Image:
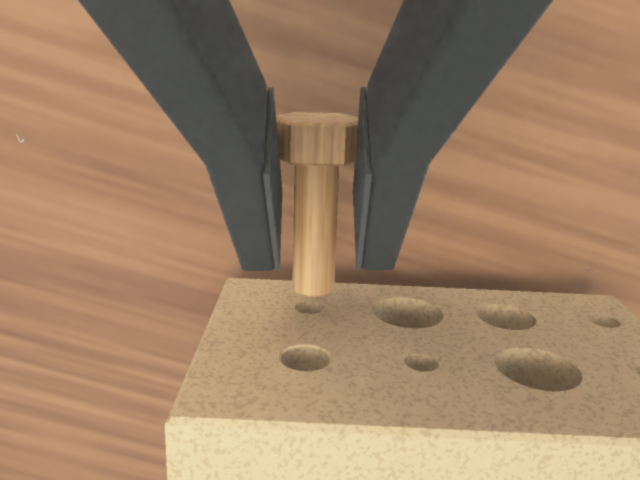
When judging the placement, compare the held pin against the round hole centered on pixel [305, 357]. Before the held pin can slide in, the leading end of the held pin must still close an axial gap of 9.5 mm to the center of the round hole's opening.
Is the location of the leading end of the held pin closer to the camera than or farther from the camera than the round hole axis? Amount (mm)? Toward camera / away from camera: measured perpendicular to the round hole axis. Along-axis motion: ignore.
Farther, 9.5 mm

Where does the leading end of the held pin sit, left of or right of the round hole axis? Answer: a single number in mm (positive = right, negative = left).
1.0

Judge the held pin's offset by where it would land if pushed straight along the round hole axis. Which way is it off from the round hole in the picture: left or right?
Right
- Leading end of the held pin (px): (313, 289)
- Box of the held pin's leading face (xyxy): [292, 281, 334, 297]
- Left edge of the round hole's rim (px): (280, 356)
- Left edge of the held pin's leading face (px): (292, 288)
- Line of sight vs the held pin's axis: 66.9°
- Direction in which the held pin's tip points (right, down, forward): [-0.03, 0.95, 0.32]
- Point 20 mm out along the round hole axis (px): (309, 255)
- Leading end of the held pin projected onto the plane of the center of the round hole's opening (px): (311, 333)
